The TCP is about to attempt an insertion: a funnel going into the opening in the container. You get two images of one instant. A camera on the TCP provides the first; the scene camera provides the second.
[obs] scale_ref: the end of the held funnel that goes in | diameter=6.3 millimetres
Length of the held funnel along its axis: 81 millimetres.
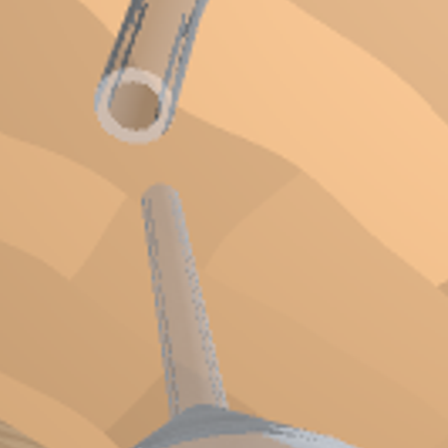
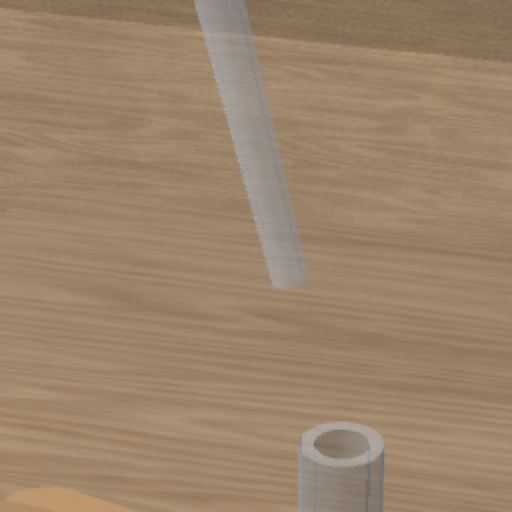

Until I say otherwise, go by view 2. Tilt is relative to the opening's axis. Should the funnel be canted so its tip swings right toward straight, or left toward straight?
Left

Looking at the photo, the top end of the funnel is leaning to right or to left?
left

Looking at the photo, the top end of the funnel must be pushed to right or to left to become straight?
right

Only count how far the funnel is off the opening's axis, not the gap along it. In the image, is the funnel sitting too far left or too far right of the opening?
Left

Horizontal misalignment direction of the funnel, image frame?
left
